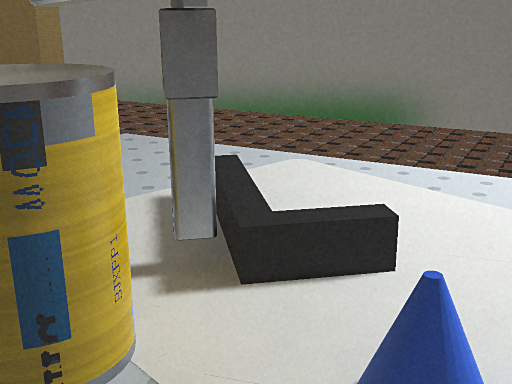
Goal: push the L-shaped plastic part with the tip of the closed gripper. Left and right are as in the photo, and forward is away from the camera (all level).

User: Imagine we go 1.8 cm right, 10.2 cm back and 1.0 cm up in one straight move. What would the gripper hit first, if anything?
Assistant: Nothing
